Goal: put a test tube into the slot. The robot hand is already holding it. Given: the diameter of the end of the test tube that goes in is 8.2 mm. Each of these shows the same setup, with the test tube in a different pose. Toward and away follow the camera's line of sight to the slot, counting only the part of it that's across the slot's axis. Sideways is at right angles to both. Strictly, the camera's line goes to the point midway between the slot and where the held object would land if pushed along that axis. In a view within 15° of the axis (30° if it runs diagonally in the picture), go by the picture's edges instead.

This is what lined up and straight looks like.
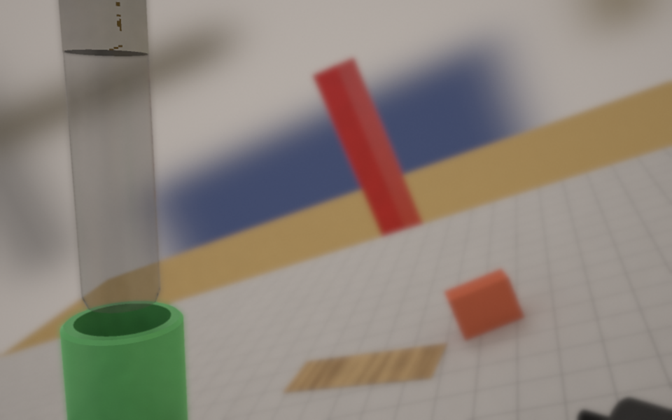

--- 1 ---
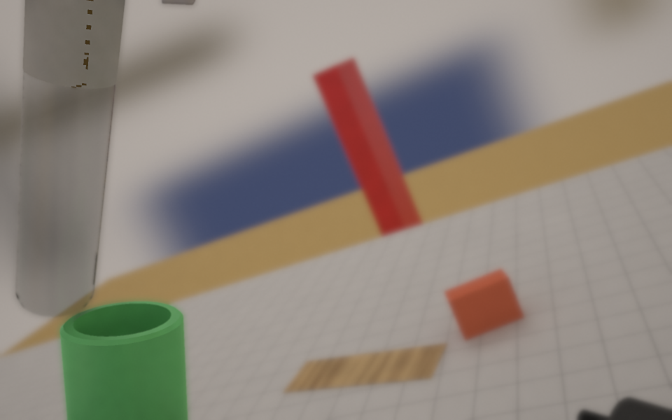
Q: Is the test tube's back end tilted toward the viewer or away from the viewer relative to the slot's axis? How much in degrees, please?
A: Toward, 19°

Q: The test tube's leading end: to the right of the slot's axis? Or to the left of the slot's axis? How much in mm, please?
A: Left, 6.8 mm
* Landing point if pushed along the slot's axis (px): (56, 309)

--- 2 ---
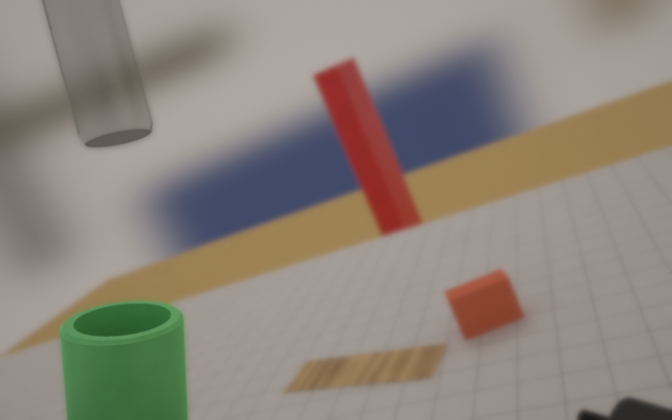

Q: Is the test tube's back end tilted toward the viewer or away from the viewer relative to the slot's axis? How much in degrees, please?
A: Away, 16°

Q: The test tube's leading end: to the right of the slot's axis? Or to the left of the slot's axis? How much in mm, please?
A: Right, 0.7 mm
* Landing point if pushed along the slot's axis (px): (128, 302)

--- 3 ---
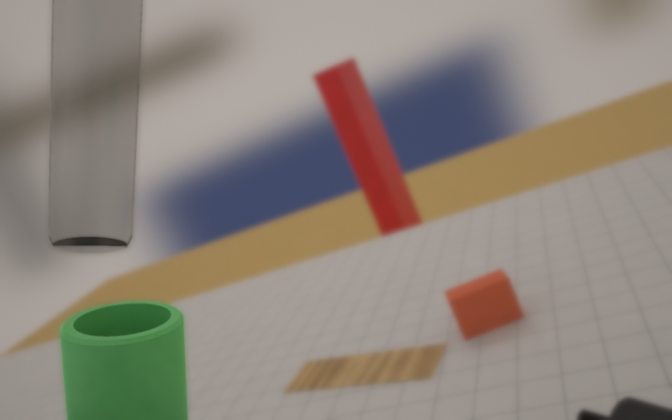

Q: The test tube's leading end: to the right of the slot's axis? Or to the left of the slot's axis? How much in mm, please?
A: Left, 2.7 mm
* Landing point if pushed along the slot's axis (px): (96, 324)

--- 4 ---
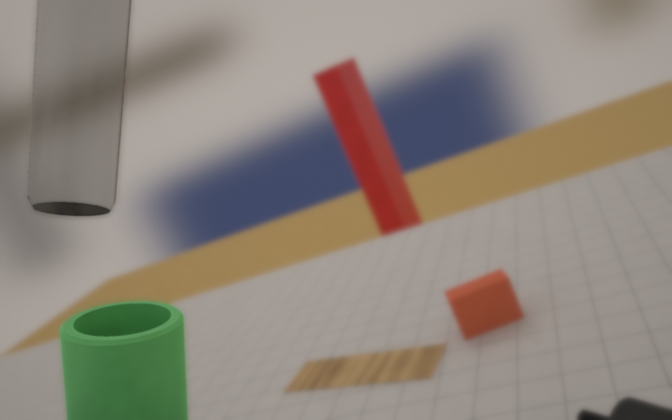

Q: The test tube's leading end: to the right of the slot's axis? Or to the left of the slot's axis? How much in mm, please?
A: Left, 4.2 mm
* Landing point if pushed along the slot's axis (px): (81, 330)

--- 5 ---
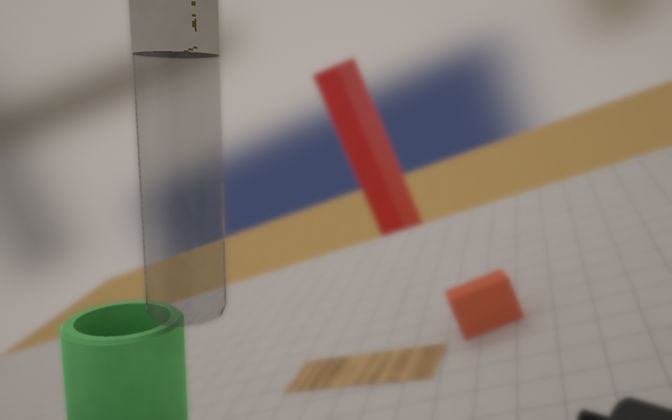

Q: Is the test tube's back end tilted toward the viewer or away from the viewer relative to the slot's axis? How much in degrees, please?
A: 0°

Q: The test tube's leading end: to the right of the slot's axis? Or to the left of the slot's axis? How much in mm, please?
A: Right, 6.5 mm
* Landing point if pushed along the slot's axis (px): (188, 328)

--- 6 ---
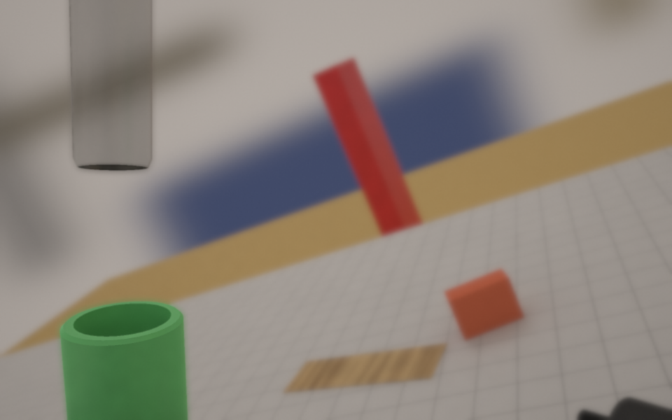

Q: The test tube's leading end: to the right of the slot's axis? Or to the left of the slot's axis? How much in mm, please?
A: 0.0 mm
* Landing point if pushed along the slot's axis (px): (122, 310)
